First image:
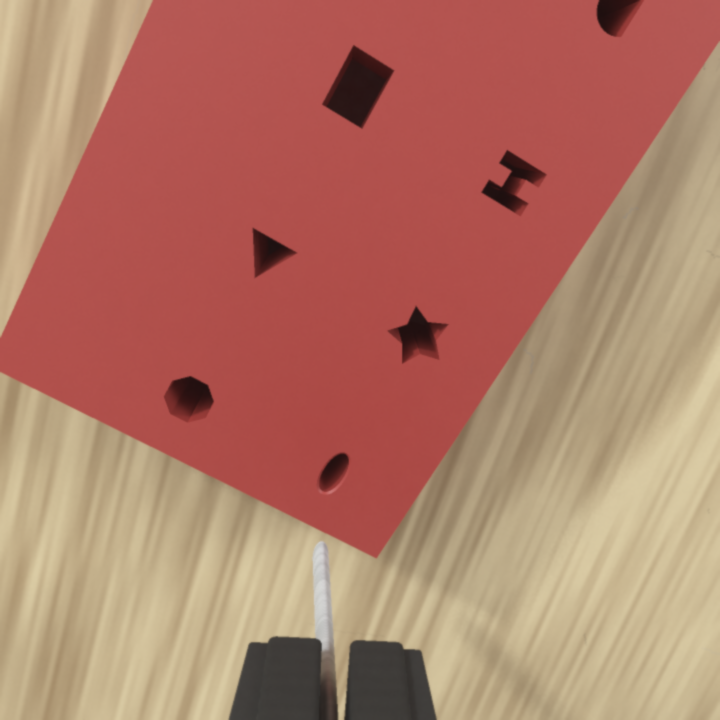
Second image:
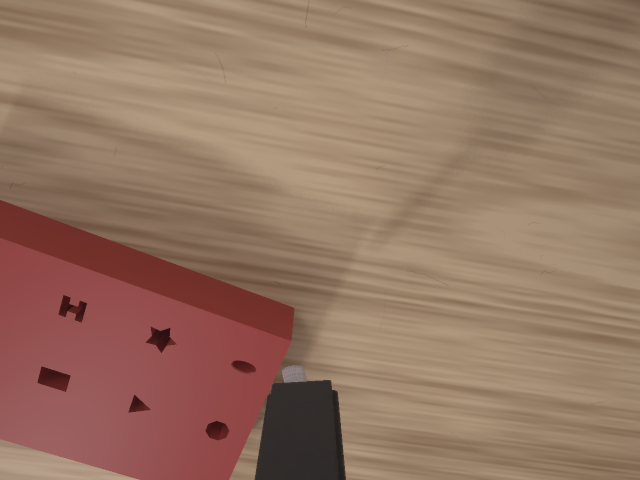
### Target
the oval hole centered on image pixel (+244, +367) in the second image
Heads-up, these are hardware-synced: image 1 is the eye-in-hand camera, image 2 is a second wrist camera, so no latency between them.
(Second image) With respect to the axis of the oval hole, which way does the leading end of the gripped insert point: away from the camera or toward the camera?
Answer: Away
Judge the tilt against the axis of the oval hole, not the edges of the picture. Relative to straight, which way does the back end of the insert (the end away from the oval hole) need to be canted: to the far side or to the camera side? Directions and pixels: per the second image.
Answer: Far side
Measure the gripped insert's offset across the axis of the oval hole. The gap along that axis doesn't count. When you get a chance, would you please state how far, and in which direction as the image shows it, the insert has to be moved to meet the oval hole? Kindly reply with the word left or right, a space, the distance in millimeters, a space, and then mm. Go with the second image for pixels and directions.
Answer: left 16 mm
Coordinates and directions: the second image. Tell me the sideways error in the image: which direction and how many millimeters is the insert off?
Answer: Right, 16 mm
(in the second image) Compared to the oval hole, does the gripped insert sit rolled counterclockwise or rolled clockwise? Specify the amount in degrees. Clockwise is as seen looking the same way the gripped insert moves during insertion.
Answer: 26.0° counterclockwise
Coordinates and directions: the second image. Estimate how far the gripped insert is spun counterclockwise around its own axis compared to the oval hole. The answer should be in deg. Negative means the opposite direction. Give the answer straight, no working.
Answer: 26.0
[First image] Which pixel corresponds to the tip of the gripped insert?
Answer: [320, 556]
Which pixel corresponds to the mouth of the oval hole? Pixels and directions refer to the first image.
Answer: [333, 473]
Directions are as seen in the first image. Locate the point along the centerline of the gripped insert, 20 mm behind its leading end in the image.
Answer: [324, 646]
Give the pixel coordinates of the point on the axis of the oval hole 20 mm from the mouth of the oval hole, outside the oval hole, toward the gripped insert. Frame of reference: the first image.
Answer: [331, 533]
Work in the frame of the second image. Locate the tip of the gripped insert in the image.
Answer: [292, 369]
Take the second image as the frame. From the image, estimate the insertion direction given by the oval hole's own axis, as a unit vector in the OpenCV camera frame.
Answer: [-0.02, -0.30, 0.95]
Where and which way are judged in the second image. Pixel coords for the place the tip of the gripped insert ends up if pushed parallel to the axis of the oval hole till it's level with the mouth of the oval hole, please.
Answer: [292, 368]
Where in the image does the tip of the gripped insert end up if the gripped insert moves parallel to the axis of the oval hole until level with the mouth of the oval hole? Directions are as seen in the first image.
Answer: [320, 554]
